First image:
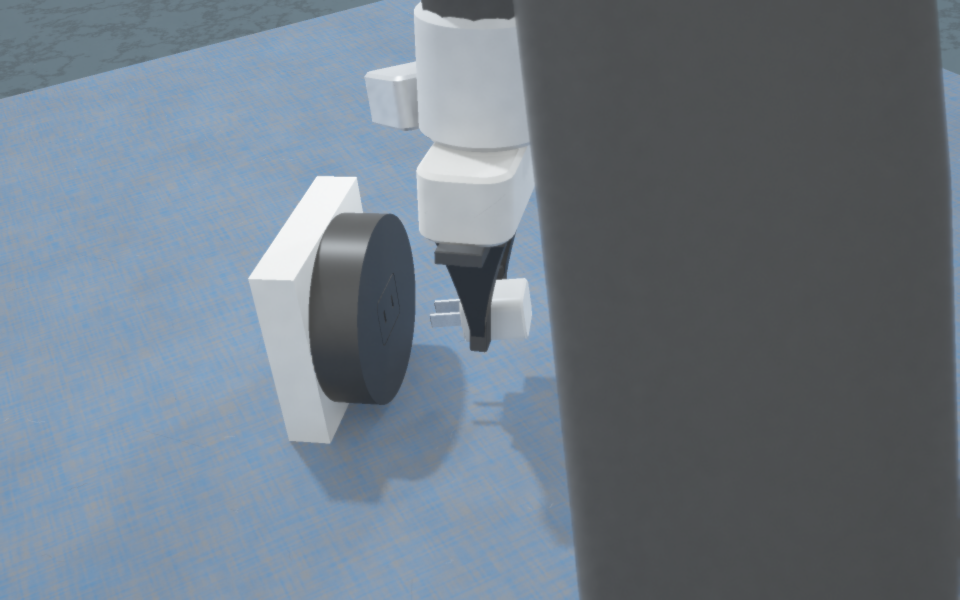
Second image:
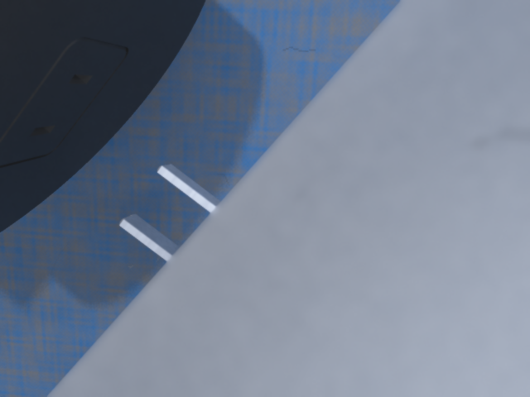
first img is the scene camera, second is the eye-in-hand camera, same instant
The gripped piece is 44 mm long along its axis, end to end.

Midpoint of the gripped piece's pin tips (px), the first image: (432, 313)
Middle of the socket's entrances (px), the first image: (388, 309)
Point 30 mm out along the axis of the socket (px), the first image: (450, 311)
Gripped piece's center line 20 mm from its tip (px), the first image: (475, 311)
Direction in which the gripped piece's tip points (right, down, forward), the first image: [-0.98, 0.07, 0.17]
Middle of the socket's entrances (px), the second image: (61, 105)
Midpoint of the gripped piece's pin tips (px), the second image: (144, 192)
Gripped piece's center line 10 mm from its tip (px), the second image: (185, 223)
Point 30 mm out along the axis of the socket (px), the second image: (182, 210)
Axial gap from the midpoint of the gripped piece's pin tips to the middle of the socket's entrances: 22.2 mm
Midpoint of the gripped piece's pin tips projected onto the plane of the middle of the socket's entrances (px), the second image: (54, 115)
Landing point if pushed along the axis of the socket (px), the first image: (387, 312)
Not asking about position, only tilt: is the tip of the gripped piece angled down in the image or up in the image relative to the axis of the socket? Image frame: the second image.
Down
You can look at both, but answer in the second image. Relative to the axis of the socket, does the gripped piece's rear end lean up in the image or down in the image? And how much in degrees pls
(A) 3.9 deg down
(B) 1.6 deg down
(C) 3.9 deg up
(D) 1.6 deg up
C
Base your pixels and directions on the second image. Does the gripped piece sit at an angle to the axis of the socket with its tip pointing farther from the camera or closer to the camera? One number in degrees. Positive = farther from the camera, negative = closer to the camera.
5.1
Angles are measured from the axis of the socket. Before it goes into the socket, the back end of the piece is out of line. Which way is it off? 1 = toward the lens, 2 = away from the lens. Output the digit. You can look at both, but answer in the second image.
1
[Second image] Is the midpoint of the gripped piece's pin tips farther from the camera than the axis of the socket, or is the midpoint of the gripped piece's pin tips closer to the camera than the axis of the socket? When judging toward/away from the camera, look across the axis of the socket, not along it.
Farther
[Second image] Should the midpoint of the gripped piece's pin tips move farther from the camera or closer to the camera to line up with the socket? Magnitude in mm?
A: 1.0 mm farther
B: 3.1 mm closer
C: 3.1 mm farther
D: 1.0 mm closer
D
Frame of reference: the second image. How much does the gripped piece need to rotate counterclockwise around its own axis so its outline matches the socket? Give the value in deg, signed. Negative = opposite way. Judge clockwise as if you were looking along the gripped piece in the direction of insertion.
5.6
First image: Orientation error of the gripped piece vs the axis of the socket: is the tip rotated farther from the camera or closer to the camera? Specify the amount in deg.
2.6 deg closer
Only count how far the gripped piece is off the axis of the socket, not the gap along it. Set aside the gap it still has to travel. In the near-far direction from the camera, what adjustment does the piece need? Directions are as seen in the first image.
Move it farther from the camera.
